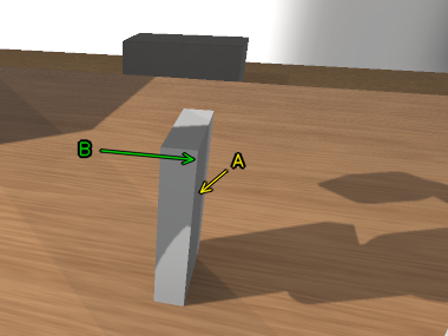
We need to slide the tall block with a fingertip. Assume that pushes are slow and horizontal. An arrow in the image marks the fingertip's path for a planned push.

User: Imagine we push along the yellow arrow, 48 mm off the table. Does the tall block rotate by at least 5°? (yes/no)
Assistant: no
